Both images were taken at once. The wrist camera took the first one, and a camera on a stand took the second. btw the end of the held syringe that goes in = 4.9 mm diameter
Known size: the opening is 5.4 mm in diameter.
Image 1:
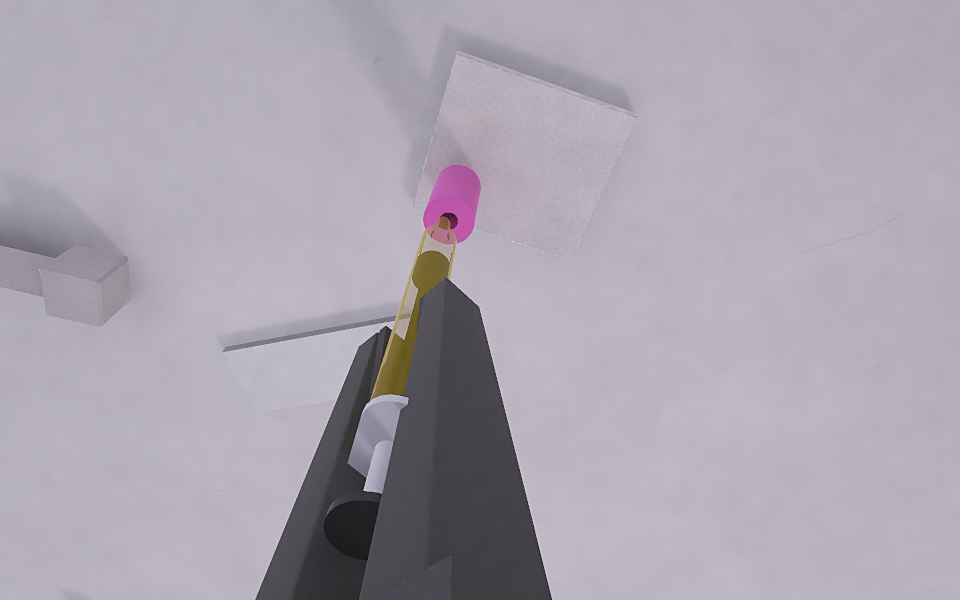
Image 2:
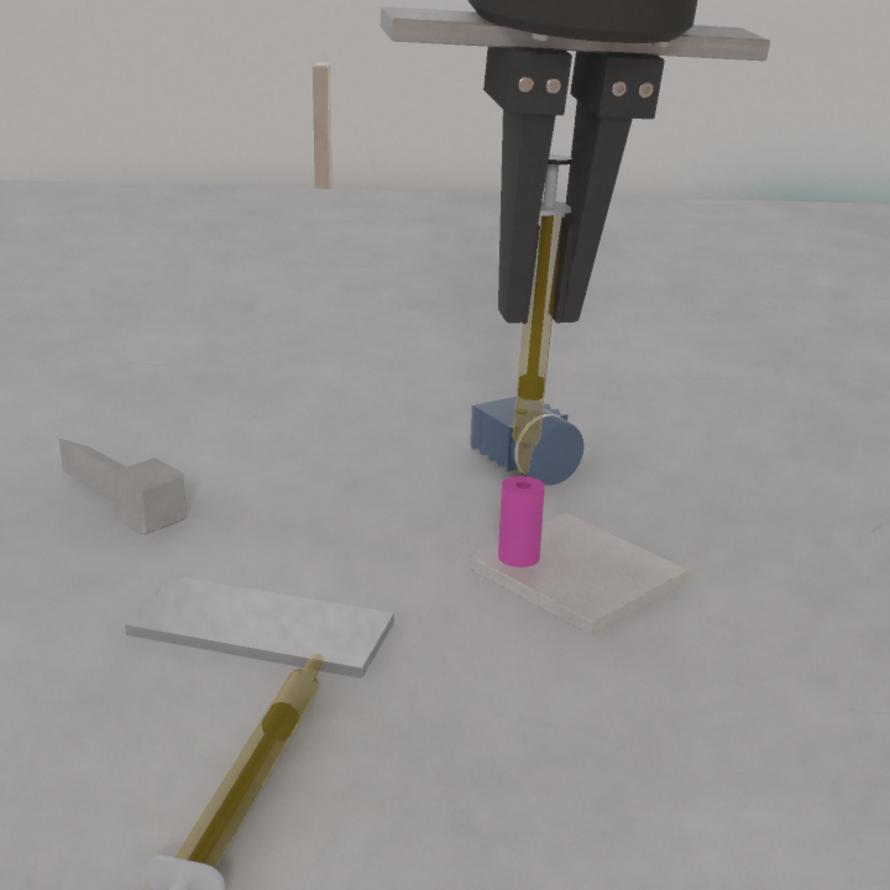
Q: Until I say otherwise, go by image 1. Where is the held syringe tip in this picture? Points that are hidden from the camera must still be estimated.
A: (443, 223)
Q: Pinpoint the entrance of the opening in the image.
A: (448, 221)
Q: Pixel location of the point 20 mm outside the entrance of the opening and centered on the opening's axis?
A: (440, 251)
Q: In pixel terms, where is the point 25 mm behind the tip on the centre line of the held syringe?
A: (433, 261)
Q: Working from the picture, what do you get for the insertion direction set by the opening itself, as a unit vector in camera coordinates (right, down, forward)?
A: [0.07, -0.51, 0.86]
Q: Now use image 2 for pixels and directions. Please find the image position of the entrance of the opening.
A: (523, 485)
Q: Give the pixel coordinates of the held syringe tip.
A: (522, 471)
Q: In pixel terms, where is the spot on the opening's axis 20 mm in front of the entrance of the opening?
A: (526, 431)
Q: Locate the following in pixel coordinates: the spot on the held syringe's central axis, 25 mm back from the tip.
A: (529, 403)
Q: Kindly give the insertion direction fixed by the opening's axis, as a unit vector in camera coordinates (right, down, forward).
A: [-0.03, 0.92, 0.40]
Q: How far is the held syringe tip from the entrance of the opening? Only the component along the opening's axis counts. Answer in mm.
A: 4.6 mm
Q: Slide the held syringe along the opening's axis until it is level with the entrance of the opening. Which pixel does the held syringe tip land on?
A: (522, 483)
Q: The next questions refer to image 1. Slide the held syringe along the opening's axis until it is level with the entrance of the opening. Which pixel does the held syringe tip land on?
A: (445, 216)
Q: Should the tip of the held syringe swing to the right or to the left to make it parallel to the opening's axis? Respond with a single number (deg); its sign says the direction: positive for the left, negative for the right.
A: -1
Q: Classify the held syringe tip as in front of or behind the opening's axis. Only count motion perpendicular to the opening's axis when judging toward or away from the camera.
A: In front
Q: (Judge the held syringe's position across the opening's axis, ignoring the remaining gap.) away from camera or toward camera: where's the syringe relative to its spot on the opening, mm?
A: toward camera, 0.9 mm
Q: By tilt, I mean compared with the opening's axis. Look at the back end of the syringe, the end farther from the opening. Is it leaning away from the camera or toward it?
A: Toward it
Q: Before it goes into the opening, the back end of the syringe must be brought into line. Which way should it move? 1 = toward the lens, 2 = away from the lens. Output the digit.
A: 2
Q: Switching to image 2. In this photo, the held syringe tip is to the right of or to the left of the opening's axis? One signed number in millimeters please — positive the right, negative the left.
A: -0.4
